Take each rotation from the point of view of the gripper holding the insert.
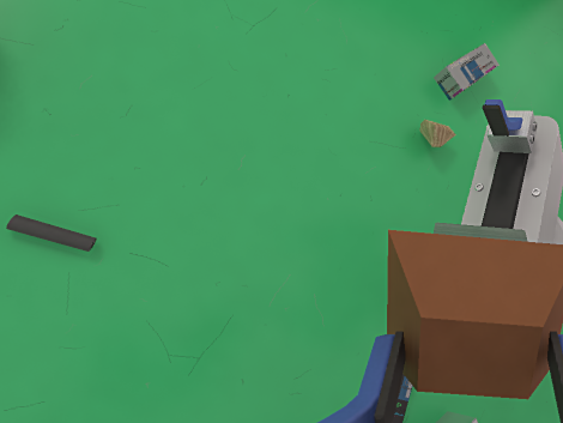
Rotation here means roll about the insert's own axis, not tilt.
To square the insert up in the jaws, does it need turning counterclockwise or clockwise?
Counterclockwise
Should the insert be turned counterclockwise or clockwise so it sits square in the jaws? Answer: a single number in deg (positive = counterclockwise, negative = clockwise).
+6
